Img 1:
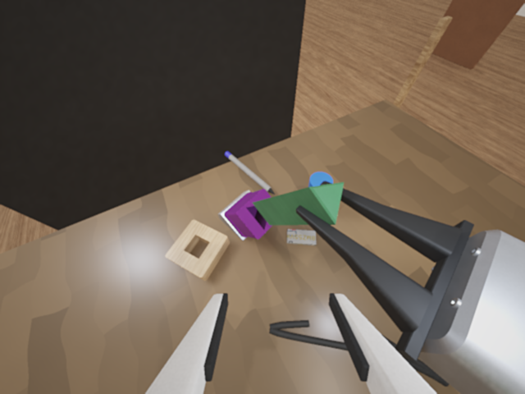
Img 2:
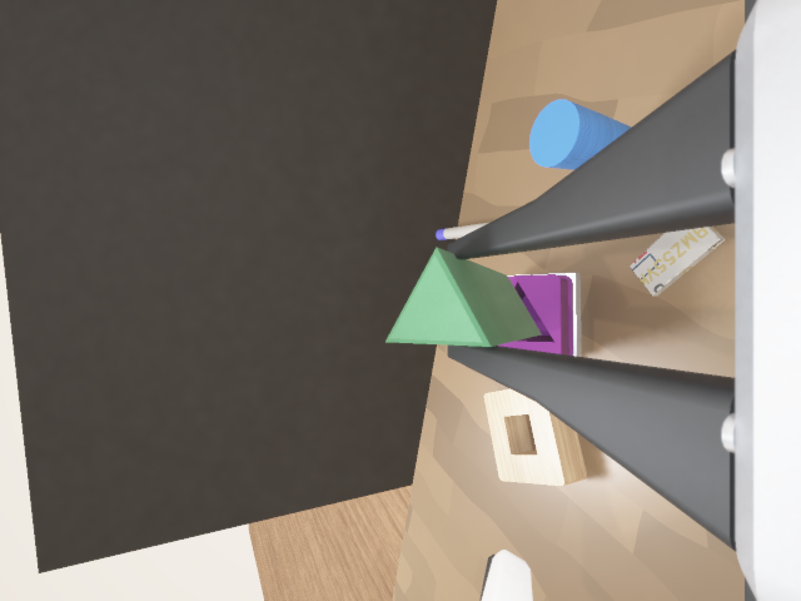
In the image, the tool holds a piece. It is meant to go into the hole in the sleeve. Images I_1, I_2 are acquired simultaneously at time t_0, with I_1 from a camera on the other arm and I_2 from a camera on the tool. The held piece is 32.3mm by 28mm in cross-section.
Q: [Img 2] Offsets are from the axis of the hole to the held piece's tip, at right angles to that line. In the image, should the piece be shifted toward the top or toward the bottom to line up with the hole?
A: Toward the bottom

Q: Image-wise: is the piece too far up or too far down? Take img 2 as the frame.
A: Too far up

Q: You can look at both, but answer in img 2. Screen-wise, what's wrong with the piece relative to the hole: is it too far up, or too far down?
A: It's too far up on the screen.

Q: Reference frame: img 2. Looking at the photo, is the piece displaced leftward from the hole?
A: Yes

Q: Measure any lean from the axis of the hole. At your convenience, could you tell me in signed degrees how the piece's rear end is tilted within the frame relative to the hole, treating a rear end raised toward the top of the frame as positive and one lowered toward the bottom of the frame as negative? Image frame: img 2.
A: +2°
